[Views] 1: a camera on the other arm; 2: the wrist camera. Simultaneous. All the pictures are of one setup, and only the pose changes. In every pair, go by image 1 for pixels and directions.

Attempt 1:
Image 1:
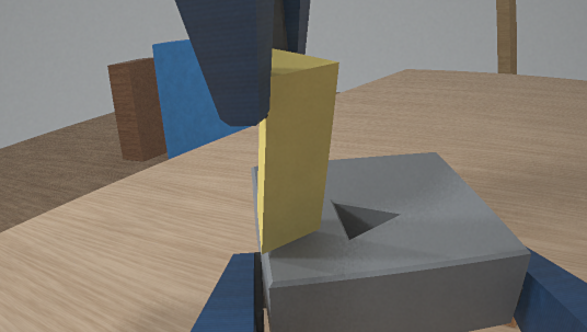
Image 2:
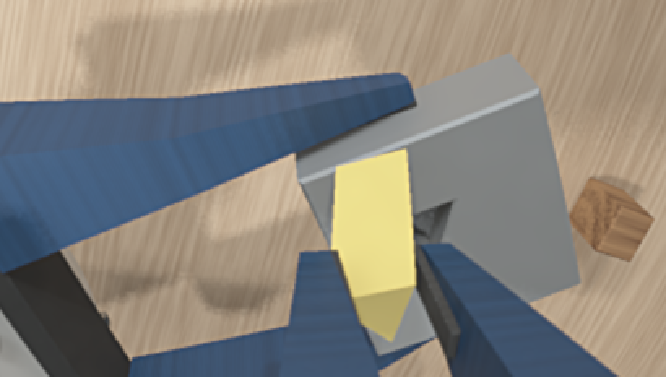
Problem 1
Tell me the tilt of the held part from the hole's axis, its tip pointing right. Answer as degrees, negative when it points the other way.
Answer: -6

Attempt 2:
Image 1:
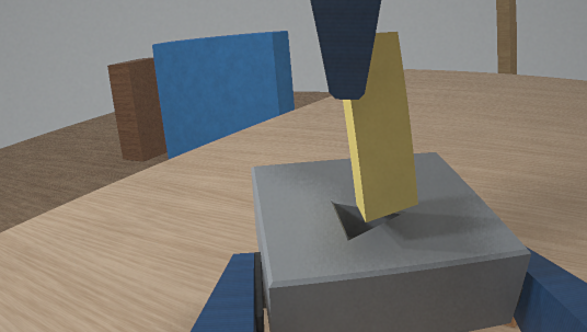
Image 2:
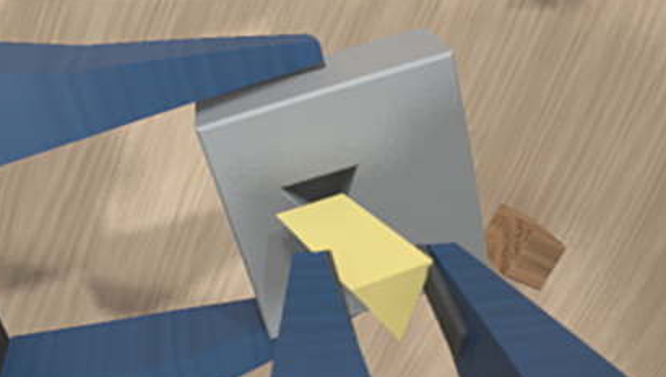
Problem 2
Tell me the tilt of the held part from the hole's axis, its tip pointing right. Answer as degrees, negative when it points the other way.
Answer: 9

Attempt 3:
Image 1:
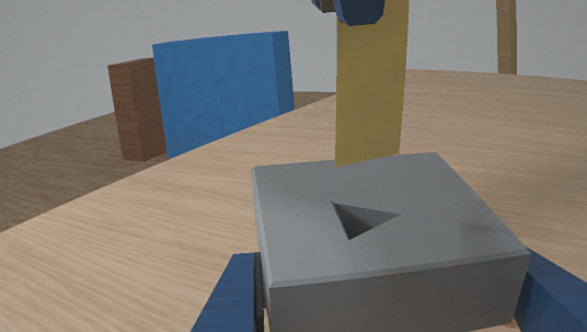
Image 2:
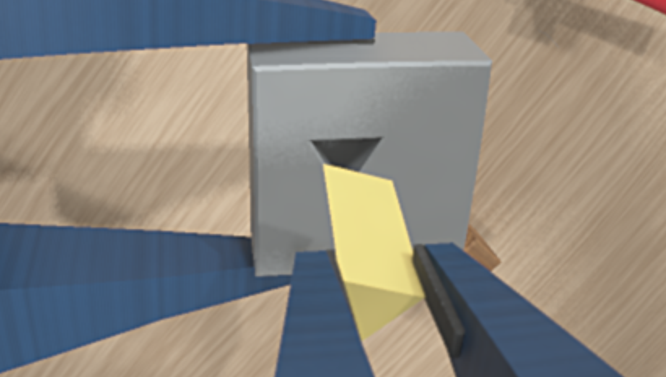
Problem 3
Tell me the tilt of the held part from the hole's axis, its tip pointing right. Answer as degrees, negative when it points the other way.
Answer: -1

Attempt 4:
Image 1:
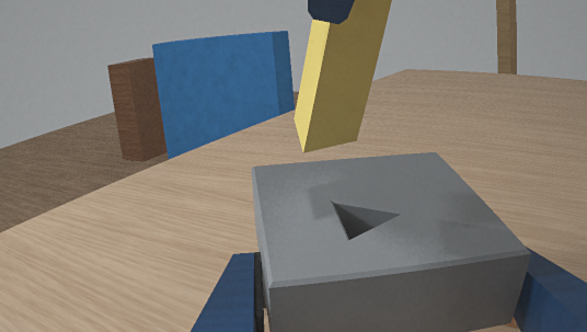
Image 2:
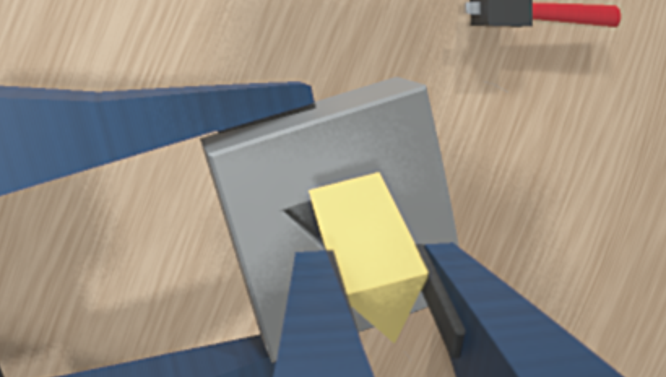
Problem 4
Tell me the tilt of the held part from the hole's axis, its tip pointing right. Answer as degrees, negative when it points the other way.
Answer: -12
